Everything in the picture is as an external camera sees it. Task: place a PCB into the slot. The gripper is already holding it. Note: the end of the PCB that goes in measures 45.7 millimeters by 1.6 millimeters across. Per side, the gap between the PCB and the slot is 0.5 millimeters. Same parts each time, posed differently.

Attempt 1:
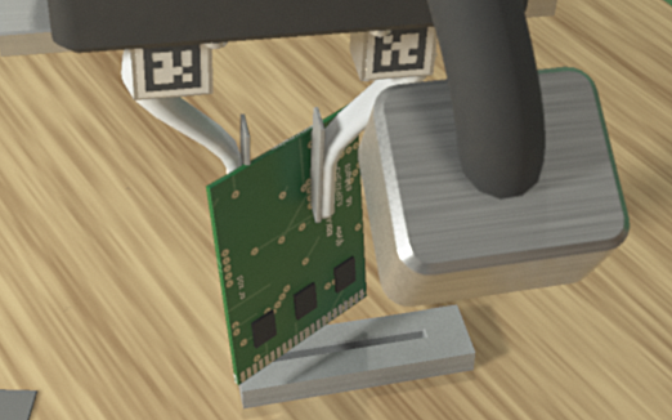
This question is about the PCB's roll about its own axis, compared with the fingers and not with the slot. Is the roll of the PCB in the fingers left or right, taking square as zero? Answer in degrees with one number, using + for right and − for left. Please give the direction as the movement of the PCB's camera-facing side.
30

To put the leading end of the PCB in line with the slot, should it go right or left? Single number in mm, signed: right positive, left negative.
11

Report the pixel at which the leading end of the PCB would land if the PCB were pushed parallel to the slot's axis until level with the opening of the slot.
(303,361)

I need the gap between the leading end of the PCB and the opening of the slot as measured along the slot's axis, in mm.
9 mm

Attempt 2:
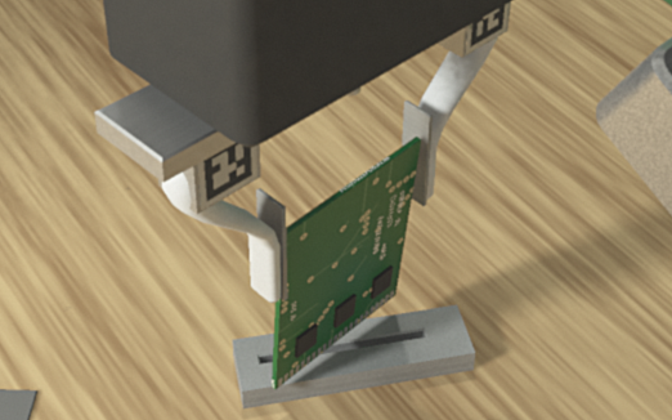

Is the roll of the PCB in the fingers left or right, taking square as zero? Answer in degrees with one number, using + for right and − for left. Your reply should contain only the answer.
0

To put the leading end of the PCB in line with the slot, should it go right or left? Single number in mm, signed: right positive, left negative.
2

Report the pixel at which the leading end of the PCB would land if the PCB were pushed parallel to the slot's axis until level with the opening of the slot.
(335,349)

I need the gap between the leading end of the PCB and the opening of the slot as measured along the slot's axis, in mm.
4 mm

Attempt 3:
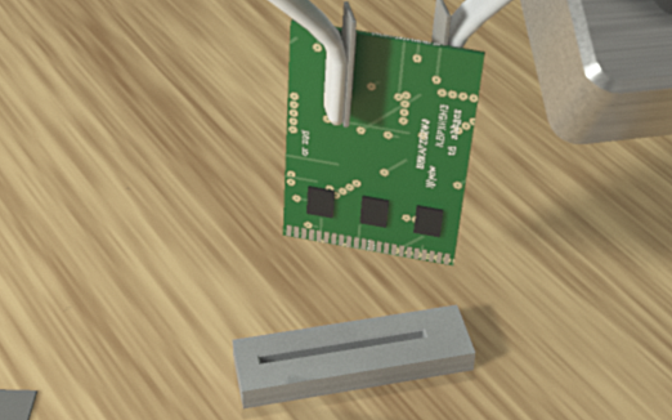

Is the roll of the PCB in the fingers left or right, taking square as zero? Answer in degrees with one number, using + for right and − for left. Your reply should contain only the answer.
-24

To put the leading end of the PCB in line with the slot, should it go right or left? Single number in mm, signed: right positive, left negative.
-6

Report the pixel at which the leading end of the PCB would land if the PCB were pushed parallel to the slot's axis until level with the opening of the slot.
(365,341)

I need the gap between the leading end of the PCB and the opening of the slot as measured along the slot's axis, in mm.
35 mm

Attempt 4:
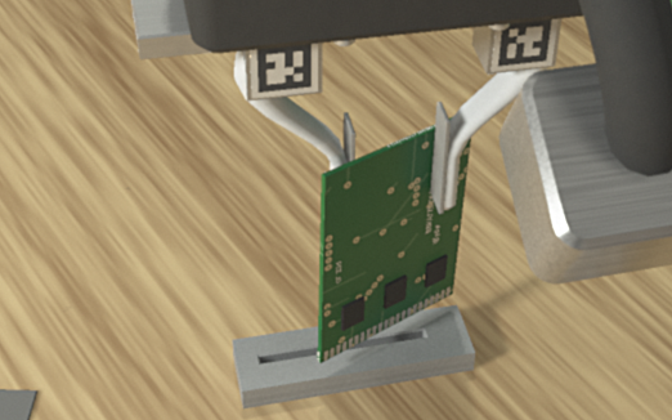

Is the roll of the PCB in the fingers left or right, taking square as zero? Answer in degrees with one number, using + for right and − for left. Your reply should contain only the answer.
23

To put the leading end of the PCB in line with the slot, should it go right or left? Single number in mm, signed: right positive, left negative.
-12

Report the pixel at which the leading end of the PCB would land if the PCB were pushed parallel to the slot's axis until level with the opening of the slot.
(386,339)

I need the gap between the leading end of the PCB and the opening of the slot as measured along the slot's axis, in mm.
5 mm

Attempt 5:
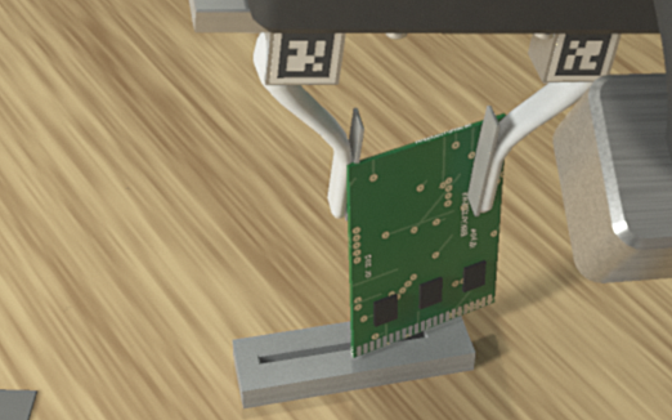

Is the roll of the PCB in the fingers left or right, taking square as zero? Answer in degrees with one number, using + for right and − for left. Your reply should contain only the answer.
16

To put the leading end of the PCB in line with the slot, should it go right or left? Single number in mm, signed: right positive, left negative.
-23

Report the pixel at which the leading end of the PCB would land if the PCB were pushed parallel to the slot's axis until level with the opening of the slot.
(424,332)

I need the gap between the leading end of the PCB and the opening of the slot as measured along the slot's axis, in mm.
2 mm
